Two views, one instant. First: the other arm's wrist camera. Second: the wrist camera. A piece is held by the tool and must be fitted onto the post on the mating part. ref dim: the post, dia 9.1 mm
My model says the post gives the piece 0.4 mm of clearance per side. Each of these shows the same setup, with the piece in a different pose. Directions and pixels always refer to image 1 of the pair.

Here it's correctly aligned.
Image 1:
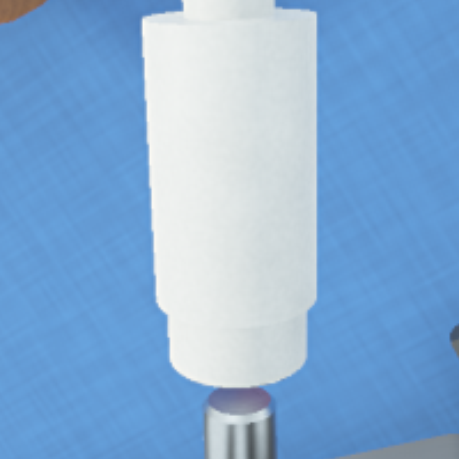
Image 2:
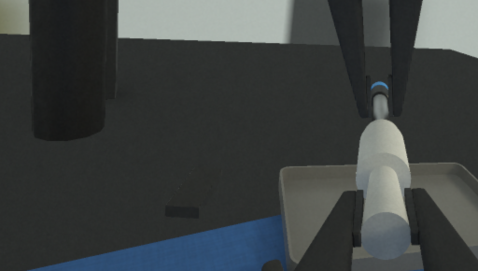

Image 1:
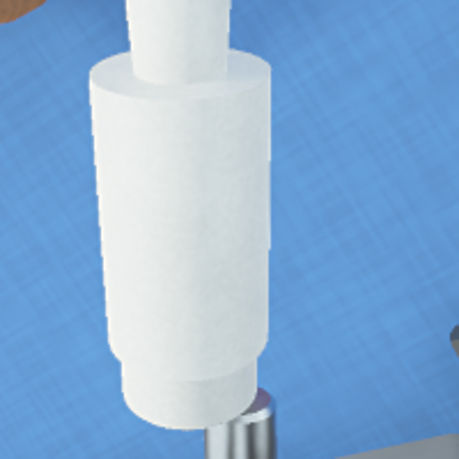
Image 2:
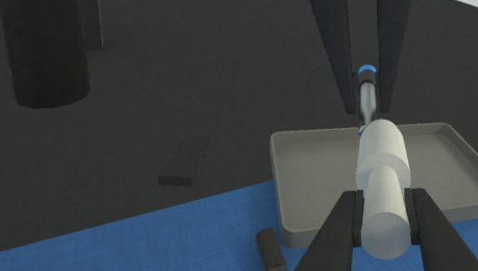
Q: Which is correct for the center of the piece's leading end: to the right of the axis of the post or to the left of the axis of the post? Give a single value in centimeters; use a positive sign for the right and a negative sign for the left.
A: -0.60

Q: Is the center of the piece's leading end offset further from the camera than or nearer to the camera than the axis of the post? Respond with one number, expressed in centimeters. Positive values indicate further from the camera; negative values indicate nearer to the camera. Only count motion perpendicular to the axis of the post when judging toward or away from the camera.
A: 0.09

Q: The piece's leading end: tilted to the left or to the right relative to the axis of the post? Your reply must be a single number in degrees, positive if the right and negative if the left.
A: -1
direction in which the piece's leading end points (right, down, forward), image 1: [0.02, 0.91, 0.42]

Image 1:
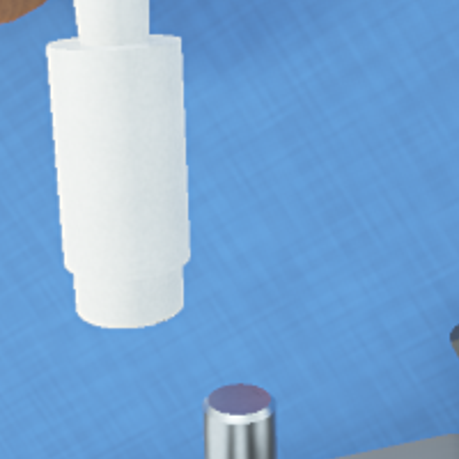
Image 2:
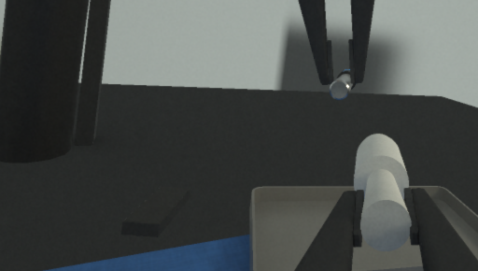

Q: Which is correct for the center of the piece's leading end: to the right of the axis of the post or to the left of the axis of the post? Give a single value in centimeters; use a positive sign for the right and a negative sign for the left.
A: -1.42

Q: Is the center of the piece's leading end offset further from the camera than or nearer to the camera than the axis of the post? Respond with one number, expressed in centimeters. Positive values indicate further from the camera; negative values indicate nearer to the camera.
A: 2.98

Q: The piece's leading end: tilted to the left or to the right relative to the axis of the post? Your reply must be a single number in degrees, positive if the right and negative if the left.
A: 0
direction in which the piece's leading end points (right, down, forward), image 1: [0.03, 0.96, 0.28]

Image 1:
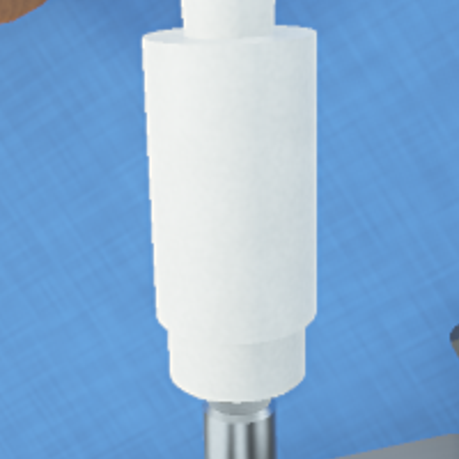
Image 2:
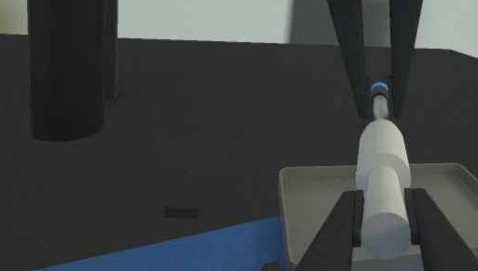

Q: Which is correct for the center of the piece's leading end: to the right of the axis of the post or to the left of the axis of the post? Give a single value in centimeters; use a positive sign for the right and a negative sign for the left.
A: -0.01

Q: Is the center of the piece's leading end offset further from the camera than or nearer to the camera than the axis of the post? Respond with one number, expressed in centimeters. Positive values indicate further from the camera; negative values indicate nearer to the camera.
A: 0.00

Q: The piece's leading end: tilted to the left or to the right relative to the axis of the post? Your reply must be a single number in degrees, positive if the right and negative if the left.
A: 0
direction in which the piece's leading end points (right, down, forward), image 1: [0.03, 0.96, 0.28]
